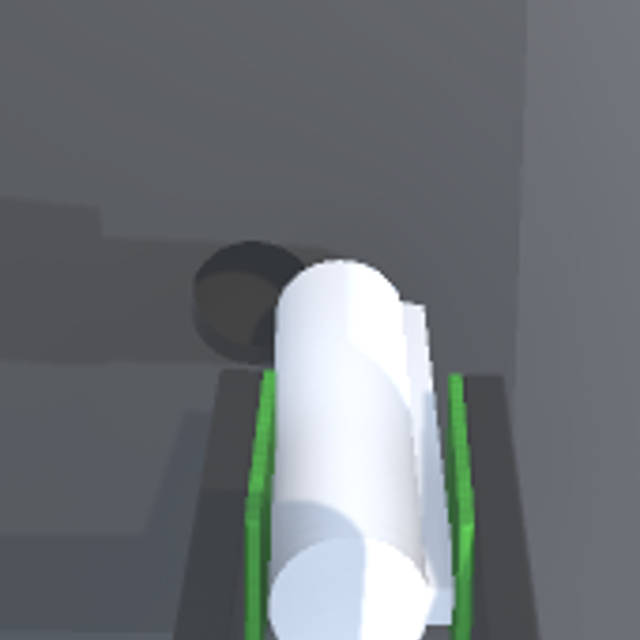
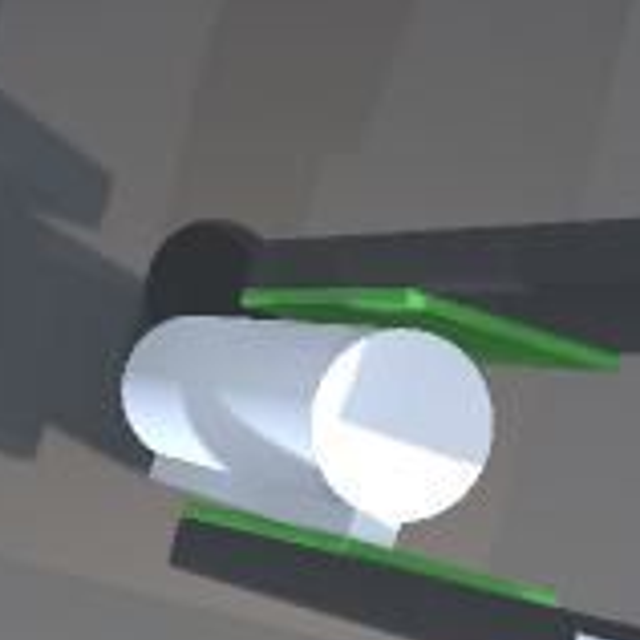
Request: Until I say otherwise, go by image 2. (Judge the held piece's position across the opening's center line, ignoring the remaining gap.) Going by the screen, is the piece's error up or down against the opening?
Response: The error is down on the screen.

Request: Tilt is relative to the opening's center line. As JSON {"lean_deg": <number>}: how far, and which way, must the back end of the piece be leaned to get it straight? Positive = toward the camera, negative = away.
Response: {"lean_deg": -6.8}

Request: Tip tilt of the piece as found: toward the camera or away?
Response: As found, the tip is tilted 6.8° away from the camera.

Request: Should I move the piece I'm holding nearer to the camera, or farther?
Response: I should move it farther.
